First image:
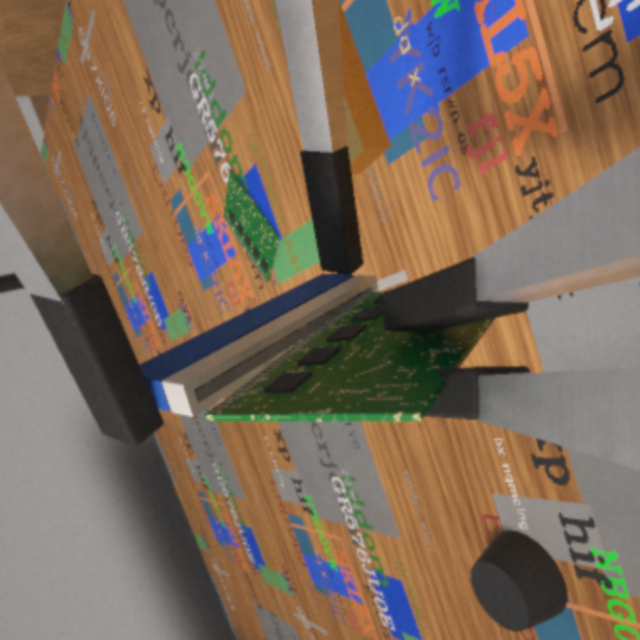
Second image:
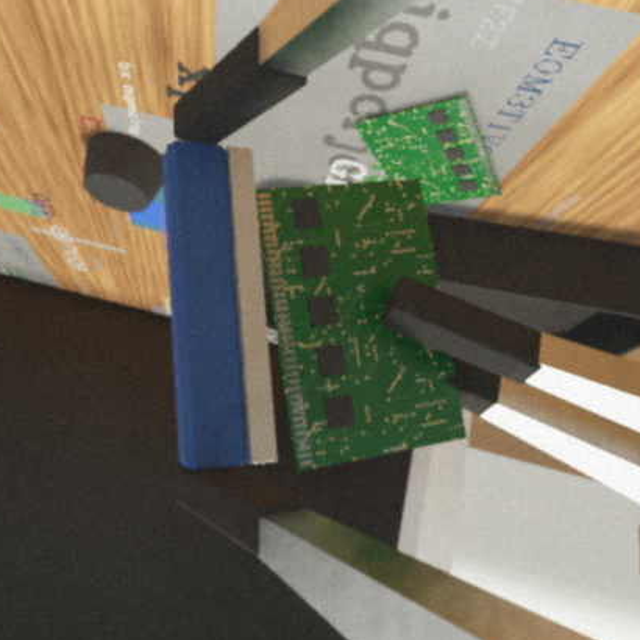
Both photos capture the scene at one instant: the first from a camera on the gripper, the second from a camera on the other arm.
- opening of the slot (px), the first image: (300, 333)
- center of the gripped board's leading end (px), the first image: (299, 345)
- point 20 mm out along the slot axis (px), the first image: (359, 339)
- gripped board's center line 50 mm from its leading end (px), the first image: (474, 332)
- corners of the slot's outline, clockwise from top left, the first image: (193, 389), (373, 284), (375, 294), (197, 403)
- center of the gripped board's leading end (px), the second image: (276, 327)
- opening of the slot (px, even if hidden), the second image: (257, 301)
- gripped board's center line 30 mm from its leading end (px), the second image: (374, 314)
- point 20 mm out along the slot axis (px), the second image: (321, 301)
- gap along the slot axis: 5.1 mm
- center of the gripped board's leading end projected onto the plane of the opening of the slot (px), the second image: (259, 328)
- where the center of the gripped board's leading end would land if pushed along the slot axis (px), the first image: (284, 343)
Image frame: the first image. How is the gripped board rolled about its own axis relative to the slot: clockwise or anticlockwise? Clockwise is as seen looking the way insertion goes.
anticlockwise
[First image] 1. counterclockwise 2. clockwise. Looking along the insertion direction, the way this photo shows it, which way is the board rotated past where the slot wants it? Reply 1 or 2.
1
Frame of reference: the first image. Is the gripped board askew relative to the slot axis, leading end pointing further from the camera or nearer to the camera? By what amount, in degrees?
nearer, 2 deg
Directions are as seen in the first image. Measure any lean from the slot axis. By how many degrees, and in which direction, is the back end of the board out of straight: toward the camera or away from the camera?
2°, away from the camera
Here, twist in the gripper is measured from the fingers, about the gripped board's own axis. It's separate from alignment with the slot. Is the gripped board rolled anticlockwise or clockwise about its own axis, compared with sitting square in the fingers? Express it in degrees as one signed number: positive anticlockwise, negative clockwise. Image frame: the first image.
27
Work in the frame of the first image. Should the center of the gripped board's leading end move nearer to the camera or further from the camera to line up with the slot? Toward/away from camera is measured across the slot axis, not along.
further
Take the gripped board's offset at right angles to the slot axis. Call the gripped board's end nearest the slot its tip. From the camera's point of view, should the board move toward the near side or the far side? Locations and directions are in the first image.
Toward the far side.
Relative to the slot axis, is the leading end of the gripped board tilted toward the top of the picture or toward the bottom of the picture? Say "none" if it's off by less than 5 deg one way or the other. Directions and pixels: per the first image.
down
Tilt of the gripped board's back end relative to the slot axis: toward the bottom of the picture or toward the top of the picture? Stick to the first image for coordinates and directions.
up
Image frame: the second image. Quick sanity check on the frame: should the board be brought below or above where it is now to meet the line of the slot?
Above
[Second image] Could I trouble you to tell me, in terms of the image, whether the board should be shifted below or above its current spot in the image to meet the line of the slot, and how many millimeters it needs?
Above, 7.1 mm
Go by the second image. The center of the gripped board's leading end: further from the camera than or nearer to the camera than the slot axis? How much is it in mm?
nearer, 1.2 mm
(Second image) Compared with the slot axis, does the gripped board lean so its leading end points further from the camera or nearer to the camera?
further
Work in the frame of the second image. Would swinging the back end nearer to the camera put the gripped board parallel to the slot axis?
no
